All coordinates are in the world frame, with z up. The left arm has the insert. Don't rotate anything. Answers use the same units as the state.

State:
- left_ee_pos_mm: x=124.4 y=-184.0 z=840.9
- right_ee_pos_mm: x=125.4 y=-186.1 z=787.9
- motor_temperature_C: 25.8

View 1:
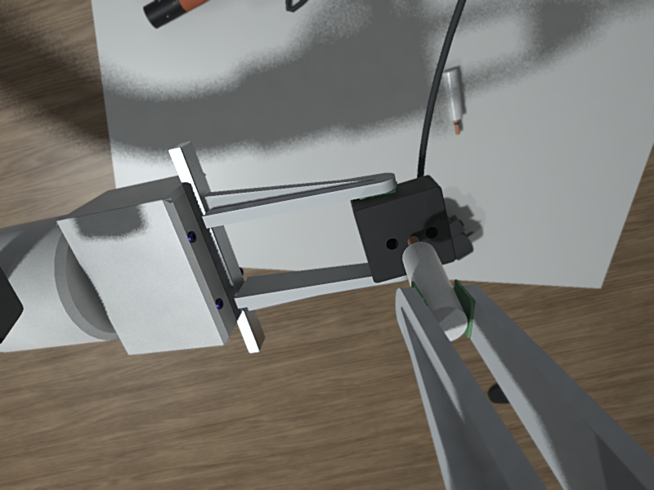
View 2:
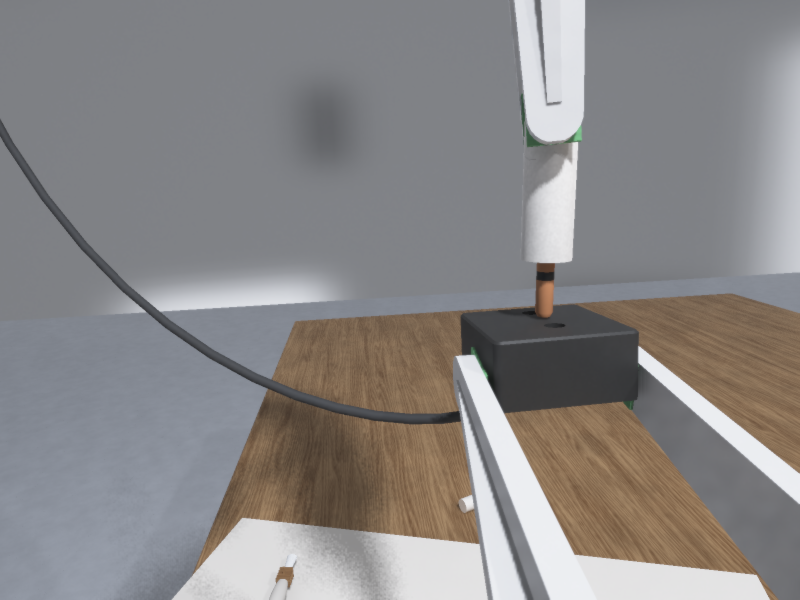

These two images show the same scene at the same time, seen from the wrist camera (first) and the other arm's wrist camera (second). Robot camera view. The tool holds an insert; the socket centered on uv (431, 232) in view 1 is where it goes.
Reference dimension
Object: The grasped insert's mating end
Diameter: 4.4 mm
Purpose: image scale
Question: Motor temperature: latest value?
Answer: 25.8 C

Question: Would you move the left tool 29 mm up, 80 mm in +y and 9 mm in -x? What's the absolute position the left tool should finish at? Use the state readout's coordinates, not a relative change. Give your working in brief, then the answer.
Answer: Now at x=124.4 y=-184.0 z=840.9
Move by x=-9.0 y=80.0 z=29.0
x: 124.4 - 9.0 = 115.4
y: -184.0 + 80.0 = -104.0
z: 840.9 + 29.0 = 869.9
Answer: x=115.4 y=-104.0 z=869.9
